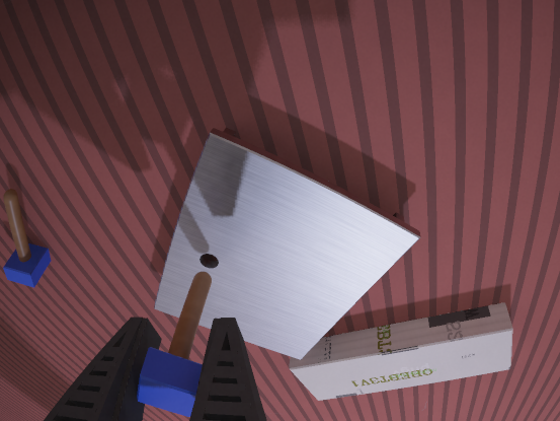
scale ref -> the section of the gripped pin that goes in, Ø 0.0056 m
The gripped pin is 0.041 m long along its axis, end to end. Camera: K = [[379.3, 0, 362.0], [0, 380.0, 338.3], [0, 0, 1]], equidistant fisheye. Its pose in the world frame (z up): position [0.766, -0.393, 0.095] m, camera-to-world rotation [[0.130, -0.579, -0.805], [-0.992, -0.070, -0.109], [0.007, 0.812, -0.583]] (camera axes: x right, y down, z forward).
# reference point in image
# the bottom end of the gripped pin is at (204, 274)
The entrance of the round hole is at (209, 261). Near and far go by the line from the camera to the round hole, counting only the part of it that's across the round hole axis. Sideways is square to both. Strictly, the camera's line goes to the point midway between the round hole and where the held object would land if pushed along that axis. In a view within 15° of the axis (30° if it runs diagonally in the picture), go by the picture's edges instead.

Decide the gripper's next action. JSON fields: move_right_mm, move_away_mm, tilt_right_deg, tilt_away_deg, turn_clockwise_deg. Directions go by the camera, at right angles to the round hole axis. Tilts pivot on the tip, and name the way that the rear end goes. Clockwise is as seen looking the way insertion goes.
{"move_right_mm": -0.2, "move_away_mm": 0.1, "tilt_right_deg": 0, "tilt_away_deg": 0, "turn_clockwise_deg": 0}
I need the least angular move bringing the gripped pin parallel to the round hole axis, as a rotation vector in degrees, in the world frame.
[0, 0, 0]
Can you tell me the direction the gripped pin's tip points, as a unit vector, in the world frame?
[0.00, 0.00, -1.00]
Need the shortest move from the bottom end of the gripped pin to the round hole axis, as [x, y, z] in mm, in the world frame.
[0.0, 0.2, 0.0]
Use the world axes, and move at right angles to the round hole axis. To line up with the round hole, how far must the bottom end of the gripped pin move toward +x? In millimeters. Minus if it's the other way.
0.0
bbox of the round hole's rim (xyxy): [199, 253, 218, 268]
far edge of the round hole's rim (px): (206, 267)
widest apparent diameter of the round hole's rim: 19 px
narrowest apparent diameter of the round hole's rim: 14 px
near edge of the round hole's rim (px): (211, 254)
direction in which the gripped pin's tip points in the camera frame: [-0.01, -0.81, 0.58]
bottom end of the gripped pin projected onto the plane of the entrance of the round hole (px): (209, 261)
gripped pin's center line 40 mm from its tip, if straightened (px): (166, 396)
